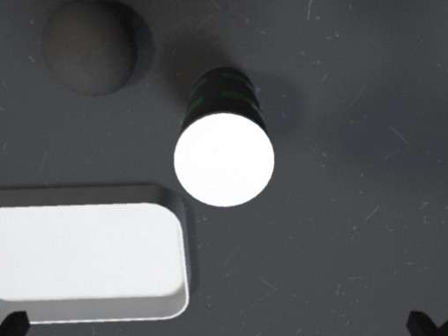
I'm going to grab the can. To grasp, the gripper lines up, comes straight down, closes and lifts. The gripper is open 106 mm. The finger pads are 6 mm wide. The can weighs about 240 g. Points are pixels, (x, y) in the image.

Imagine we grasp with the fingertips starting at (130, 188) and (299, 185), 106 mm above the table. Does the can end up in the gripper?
No
